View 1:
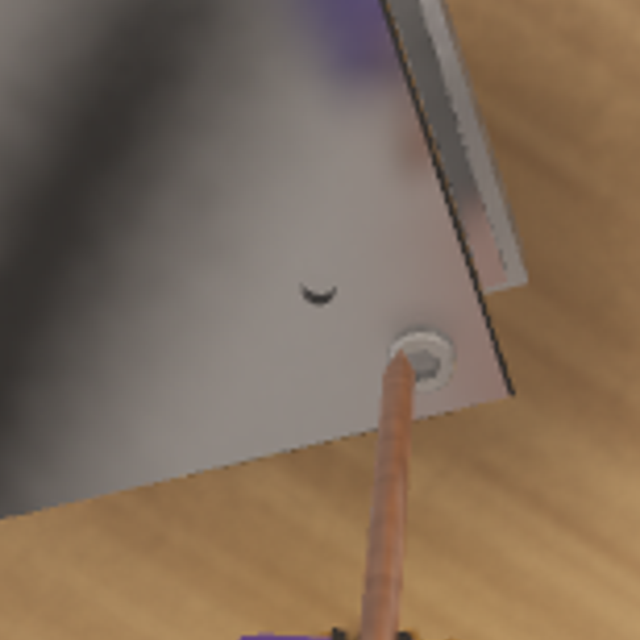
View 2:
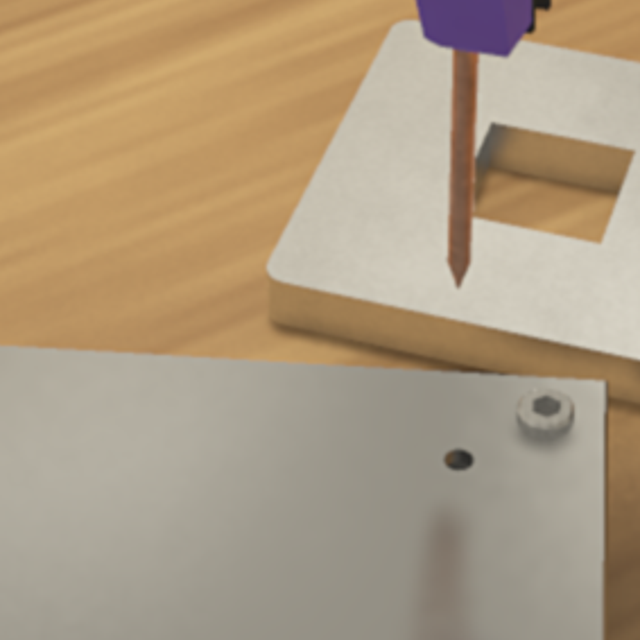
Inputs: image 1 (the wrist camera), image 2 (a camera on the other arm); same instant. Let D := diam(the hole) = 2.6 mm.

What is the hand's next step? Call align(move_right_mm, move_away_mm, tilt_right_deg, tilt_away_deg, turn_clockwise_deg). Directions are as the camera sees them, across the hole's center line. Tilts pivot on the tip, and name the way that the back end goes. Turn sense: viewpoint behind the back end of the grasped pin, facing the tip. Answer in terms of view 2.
align(0.7, -6.8, 1, 1, 0)
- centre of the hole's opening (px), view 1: (318, 289)
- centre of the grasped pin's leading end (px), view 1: (401, 351)
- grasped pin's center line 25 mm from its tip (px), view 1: (381, 601)
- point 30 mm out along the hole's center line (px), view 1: (282, 544)
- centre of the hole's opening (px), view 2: (458, 459)
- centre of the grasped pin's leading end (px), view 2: (458, 287)
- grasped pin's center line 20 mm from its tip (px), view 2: (464, 93)
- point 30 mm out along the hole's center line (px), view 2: (472, 184)
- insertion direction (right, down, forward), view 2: [0.00, 0.69, 0.73]
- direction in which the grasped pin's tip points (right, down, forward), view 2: [0.01, 0.68, 0.73]
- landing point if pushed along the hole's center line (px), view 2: (452, 403)
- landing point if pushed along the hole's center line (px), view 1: (405, 255)

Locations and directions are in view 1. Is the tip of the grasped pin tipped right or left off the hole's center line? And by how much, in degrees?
right, 1 deg
